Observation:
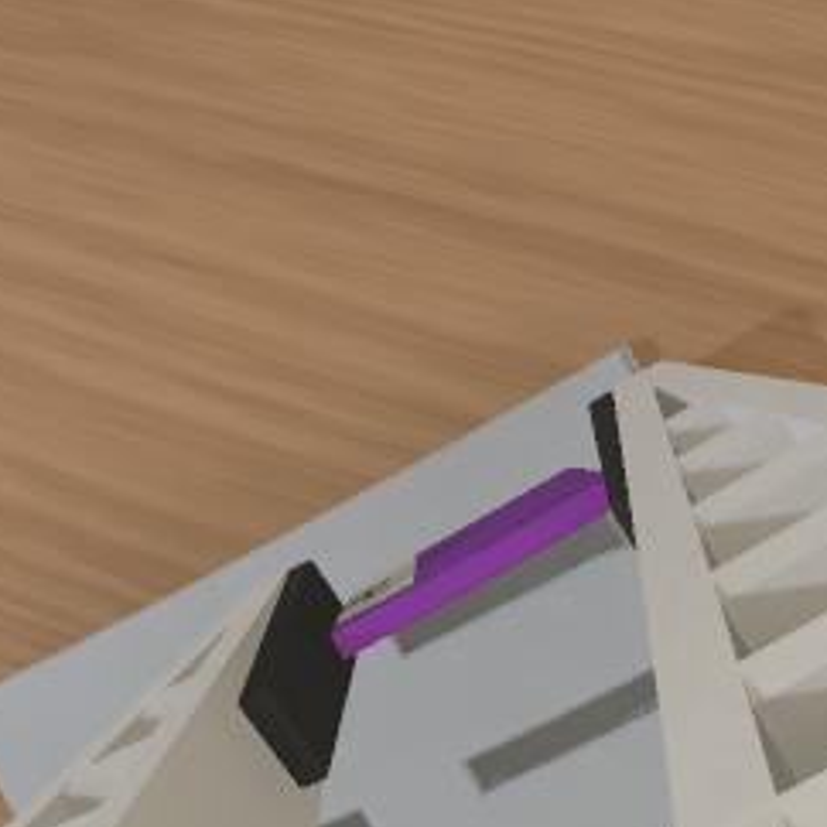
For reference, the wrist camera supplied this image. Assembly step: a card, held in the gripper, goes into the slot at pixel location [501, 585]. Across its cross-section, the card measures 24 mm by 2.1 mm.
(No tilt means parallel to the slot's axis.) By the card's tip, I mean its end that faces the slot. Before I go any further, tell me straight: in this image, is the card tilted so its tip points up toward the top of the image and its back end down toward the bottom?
No
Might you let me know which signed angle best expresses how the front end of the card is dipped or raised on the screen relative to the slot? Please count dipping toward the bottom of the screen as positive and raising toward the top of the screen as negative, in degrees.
+6°
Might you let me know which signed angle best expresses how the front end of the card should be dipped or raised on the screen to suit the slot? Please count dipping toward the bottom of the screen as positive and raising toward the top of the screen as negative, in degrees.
-6°
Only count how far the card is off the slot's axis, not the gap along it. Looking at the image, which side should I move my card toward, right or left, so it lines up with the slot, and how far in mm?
Right, 2.1 mm
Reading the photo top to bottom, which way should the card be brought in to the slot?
Toward the bottom
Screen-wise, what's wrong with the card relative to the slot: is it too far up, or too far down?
It's too far up on the screen.
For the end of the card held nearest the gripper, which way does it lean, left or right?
right
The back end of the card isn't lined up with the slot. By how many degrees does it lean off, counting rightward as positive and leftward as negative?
+11°
